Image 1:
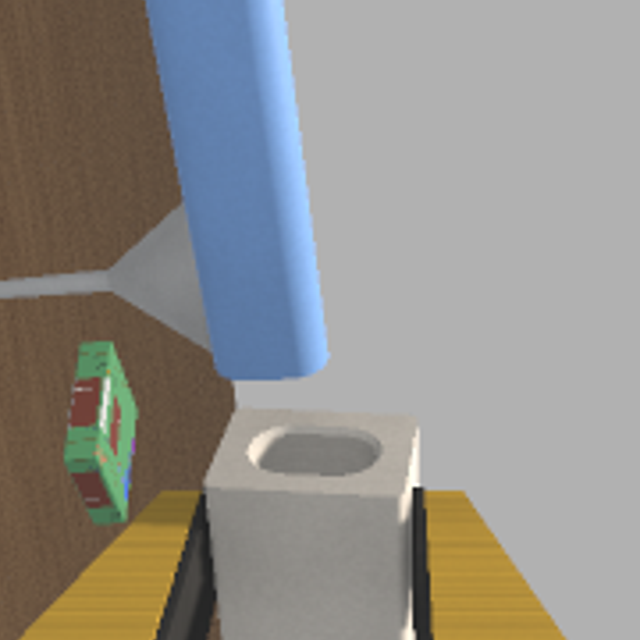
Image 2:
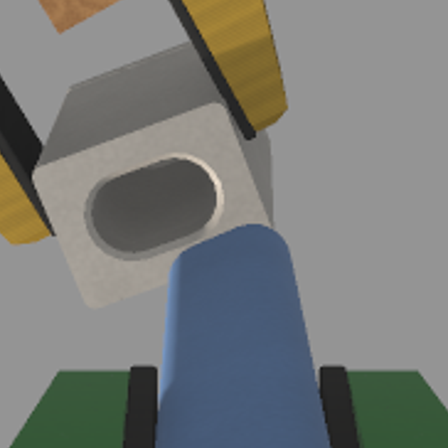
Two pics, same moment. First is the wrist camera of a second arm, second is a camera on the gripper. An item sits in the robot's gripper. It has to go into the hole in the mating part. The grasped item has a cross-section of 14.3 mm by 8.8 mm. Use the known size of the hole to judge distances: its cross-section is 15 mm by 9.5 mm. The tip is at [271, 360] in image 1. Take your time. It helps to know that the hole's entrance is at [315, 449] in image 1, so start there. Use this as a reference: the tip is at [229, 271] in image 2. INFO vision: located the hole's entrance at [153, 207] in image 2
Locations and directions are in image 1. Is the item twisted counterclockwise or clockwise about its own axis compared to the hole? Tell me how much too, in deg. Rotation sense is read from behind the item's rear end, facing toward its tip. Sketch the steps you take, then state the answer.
Across its tip, its midline runs from [216, 362] to [327, 358]
Matched to the hole, that would run from [217, 360] to [327, 360]
So it's rolled about 2° counterclockwise
=> 2° counterclockwise

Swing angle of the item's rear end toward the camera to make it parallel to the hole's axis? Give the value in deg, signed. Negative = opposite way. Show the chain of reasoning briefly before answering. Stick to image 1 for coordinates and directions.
If it were straight, the item would be seen about 62° from end-on
It's seen about 58° from end-on
Its rear end leans 62 - 58 = 4° toward the camera, so its tip points away from the camera
=> -4

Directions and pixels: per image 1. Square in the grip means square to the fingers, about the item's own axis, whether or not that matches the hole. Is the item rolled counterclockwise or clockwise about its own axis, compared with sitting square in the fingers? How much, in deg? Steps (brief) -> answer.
Across its tip, its midline runs from [216, 362] to [327, 358]
Square in the fingers, that would run from [224, 350] to [320, 371]
So it's rolled about 23° counterclockwise
=> 23° counterclockwise

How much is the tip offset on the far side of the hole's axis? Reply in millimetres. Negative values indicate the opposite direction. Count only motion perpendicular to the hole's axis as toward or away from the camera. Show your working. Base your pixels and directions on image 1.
Image 1: tip at [271, 360], hole at [315, 449]
Image 2: tip at [229, 271], hole at [153, 207]
Let g be the gap along the axis, d the offset away from image 1's camera, and s the offset to the right in image 1
s ≈ -4.6 mm
In image 1 it looks 11.5 mm out along the axis: 0.84 g + 0.54 d + 0.01 s = 11.5
In image 2 it looks 9.7 mm across the axis (right is positive): 0.69 d - 0.73 s = 9.7
Solving: g = 7.8 mm, d = 9.2 mm
=> 9.2

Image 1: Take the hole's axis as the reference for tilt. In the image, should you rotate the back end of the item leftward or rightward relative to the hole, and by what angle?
Rightward, 4°

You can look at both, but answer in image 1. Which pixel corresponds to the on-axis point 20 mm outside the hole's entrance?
[306, 301]

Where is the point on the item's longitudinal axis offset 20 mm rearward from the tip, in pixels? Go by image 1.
[248, 215]

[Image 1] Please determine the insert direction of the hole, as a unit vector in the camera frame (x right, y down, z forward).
[0.02, 0.86, 0.51]

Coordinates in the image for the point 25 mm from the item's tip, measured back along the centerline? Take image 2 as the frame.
[233, 327]

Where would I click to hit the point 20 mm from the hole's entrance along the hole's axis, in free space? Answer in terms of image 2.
[144, 259]

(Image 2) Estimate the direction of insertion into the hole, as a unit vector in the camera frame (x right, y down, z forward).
[0.02, -0.33, 0.94]

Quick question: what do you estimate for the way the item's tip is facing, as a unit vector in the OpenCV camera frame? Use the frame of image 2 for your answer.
[0.00, -0.25, 0.97]

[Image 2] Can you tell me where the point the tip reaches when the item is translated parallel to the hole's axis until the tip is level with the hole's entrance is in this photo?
[230, 251]

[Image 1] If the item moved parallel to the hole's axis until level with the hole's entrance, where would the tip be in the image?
[275, 413]

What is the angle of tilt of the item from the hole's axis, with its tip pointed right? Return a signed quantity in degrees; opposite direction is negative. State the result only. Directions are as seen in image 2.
-1
